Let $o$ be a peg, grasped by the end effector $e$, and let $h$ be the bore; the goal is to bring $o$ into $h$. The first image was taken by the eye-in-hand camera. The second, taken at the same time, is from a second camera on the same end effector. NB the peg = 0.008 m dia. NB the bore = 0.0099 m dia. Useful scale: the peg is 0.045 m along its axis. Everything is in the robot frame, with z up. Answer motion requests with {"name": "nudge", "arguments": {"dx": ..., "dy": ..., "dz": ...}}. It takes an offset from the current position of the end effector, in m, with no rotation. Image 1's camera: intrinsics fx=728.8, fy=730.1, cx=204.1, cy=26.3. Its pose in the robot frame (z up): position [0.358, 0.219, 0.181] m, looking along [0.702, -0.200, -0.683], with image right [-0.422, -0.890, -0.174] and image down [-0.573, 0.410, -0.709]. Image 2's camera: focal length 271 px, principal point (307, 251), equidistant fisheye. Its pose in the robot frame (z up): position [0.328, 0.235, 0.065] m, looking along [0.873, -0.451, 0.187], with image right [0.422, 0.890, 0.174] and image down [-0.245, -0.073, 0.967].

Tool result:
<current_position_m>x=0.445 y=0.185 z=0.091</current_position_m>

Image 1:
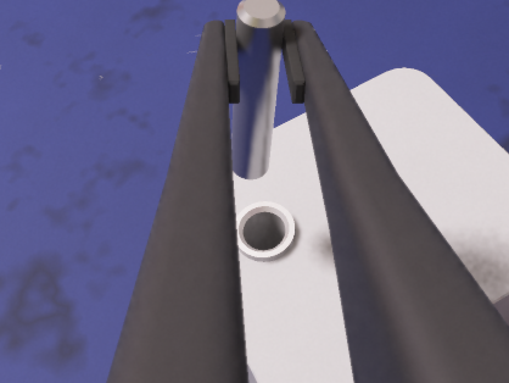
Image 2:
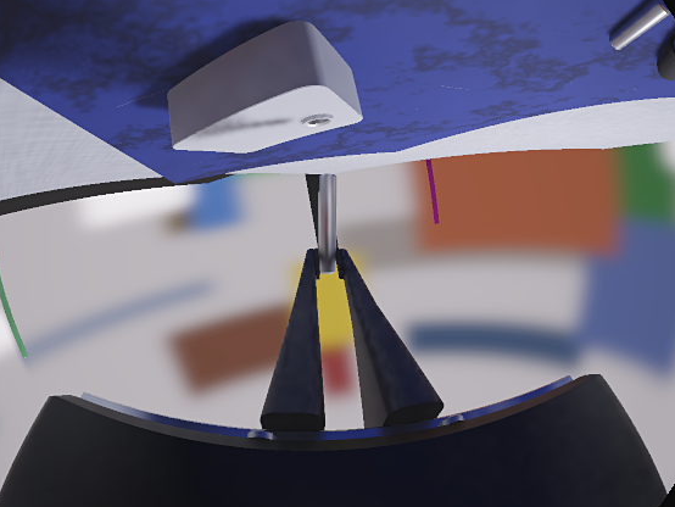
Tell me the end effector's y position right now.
0.185

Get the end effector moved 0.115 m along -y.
{"name": "nudge", "arguments": {"dx": 0.000, "dy": -0.115, "dz": 0.000}}
